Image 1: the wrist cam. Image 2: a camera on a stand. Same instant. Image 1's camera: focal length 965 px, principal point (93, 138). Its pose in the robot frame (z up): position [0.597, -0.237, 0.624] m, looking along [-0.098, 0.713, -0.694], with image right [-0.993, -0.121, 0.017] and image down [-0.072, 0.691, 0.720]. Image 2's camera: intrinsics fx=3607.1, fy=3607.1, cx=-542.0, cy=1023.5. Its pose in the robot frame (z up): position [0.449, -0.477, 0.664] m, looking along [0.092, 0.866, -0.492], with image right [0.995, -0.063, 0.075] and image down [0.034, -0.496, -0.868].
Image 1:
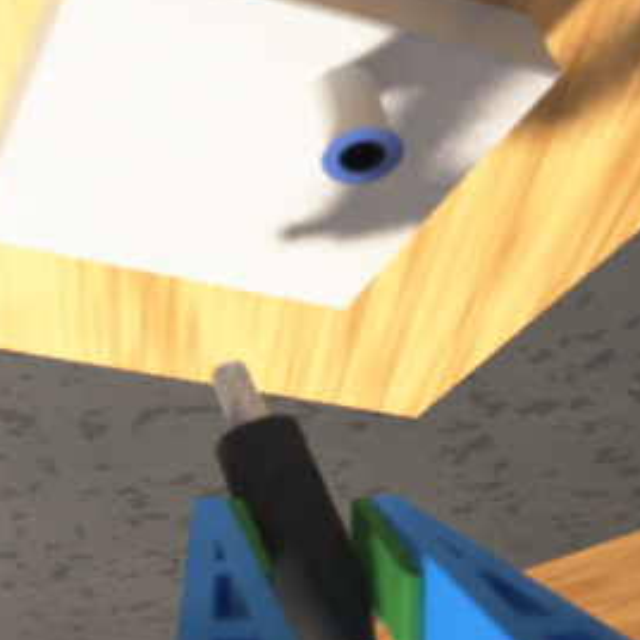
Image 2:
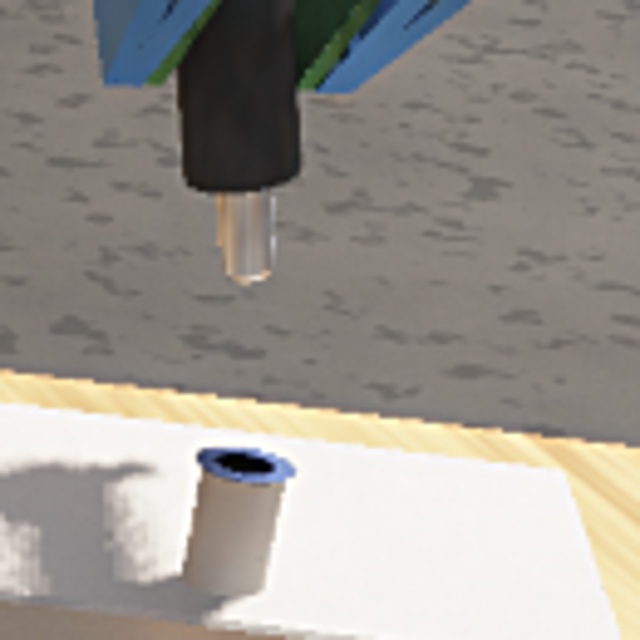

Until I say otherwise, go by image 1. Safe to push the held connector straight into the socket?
Not yet. Swing the held connector's rear end 14° left and 5° towards the camera, pivoting on its tip. Shift the held connector 22.1 mm right and 31.8 mm towards the camera. Then guide it straight in.
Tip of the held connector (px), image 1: (227, 366)
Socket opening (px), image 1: (361, 156)
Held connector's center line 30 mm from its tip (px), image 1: (314, 579)
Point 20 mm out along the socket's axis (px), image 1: (401, 295)
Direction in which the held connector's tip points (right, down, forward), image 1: [-0.26, -0.71, 0.66]
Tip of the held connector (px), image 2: (249, 275)
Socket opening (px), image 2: (245, 464)
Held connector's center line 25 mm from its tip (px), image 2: (234, 39)
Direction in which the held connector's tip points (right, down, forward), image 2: [0.17, 0.84, 0.51]
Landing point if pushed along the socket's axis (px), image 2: (237, 338)
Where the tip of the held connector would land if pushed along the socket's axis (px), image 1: (221, 325)
